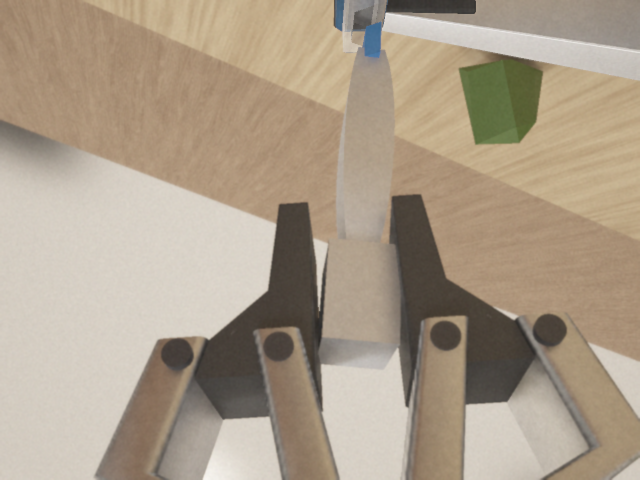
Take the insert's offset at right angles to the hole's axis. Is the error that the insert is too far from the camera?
Yes
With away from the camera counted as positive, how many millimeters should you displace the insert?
-2.0 mm
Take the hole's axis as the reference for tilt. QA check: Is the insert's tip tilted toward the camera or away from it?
The tip is tilted 11° away from the camera.
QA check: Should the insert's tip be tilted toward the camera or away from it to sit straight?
The tip should be tilted 11° toward the camera.
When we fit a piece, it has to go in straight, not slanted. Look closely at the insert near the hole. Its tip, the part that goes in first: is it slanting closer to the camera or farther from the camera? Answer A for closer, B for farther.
B
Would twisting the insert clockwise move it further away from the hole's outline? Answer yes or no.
Yes
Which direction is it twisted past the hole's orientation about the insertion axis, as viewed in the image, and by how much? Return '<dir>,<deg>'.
clockwise,3
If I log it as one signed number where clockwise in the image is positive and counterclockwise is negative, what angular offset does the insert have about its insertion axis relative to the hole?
3°
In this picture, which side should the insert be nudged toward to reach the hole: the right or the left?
It should be nudged toward the left.
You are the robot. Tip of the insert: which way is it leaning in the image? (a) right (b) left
a
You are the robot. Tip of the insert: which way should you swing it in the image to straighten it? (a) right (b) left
b
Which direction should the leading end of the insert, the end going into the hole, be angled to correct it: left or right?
left
